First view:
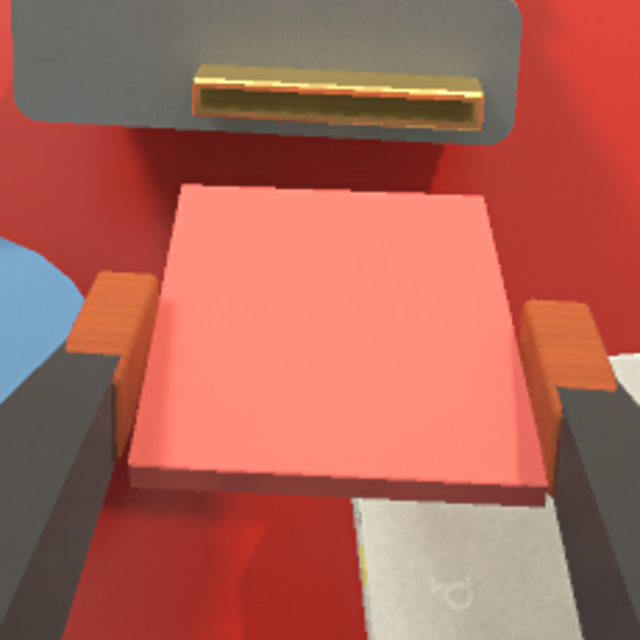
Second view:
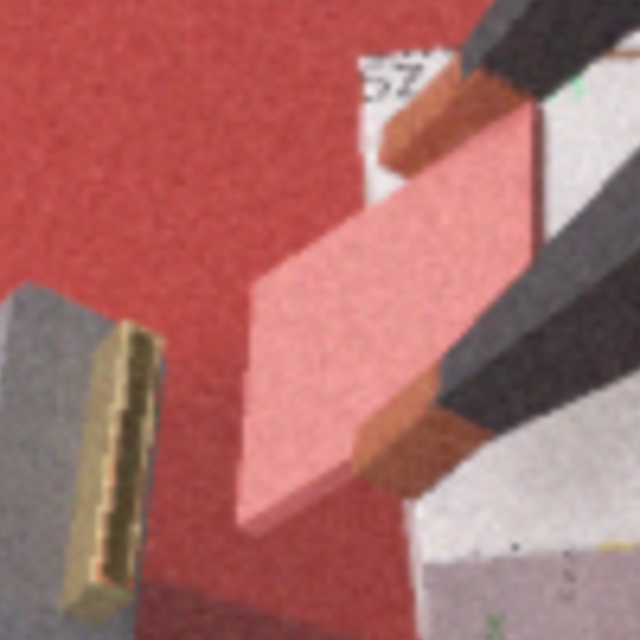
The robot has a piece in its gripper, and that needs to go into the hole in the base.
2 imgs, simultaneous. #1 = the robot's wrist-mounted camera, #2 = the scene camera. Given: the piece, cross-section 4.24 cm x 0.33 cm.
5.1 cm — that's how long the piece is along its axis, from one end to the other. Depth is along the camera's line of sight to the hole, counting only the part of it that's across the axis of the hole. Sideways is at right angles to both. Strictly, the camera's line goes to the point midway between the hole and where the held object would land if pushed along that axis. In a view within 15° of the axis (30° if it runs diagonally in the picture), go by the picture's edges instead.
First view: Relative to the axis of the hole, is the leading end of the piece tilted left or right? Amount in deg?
Left, 3°

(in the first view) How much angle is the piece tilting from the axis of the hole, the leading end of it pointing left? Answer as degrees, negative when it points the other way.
3

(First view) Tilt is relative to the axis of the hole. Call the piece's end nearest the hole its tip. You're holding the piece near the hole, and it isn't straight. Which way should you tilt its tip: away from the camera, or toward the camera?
away

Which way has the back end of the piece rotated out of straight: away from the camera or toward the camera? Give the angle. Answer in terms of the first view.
Away from the camera, 11°

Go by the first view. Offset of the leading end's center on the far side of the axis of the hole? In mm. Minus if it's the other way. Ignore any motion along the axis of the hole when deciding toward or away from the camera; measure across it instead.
7.7

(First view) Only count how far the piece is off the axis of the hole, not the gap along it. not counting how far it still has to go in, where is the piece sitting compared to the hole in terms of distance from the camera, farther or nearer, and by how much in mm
farther, 7.7 mm

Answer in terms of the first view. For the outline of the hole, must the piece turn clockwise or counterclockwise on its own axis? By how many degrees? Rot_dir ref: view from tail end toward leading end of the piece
0°
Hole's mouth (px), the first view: [336, 105]
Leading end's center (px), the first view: [331, 199]
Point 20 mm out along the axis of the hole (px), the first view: [332, 151]
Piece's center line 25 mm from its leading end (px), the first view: [333, 316]
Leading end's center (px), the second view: [253, 408]
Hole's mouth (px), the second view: [129, 455]
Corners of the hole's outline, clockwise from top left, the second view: [133, 328], [155, 338], [125, 588], [102, 577]
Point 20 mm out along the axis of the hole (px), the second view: [209, 381]
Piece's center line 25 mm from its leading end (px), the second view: [389, 322]
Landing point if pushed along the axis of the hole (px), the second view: [177, 477]
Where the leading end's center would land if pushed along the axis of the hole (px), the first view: [334, 151]
